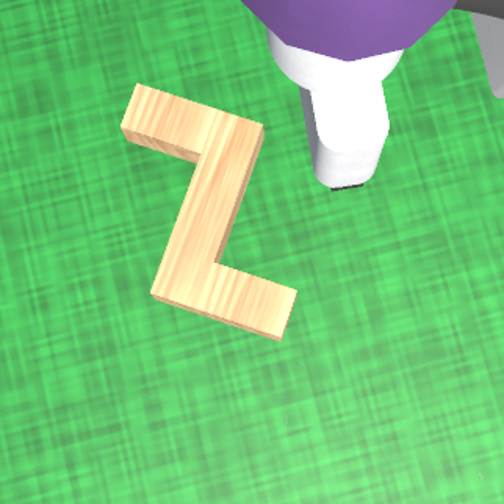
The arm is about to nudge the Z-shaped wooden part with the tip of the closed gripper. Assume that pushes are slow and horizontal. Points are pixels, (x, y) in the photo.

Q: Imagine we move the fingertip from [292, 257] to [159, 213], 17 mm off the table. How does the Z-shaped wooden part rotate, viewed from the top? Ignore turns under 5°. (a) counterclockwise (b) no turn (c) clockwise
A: c

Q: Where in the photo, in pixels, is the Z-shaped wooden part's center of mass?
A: [209, 212]

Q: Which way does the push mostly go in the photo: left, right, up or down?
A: left
